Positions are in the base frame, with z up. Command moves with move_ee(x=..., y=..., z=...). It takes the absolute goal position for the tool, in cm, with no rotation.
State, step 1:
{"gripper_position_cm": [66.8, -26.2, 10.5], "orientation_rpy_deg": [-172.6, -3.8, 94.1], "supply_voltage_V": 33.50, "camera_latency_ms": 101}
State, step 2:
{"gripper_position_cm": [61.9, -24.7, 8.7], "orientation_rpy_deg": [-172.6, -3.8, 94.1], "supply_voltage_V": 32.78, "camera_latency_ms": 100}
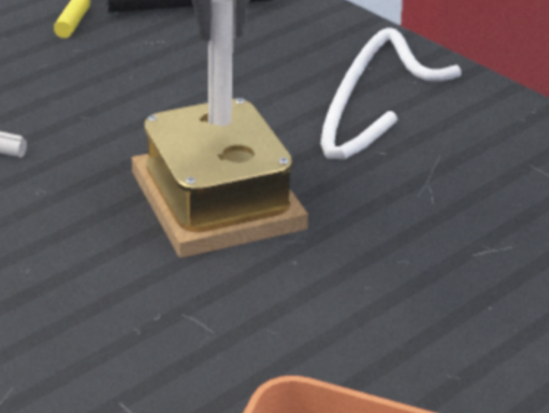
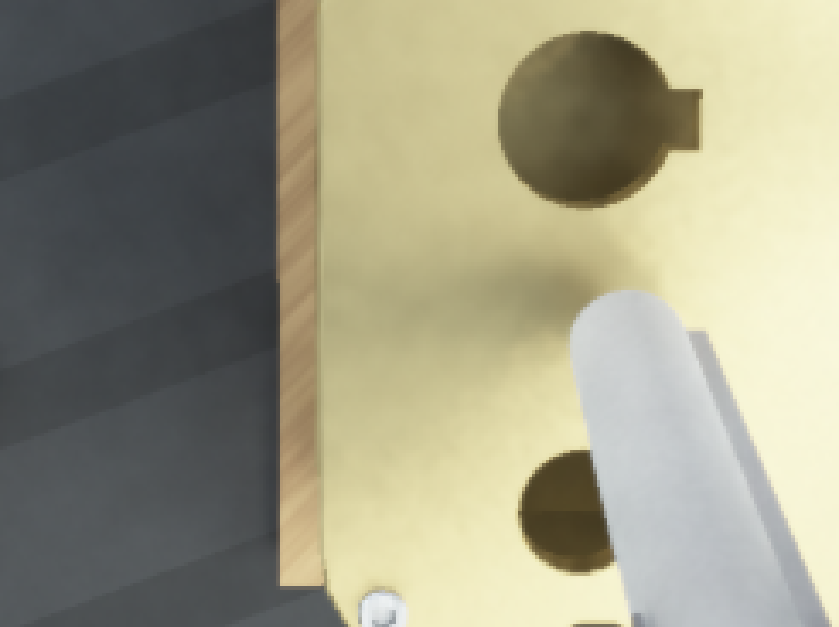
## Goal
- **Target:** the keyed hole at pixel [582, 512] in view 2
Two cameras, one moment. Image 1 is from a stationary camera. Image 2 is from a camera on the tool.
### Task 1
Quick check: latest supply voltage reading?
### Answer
32.78 V
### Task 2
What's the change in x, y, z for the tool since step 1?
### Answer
[-4.9, 1.5, -1.8]
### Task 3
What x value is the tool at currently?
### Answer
61.9
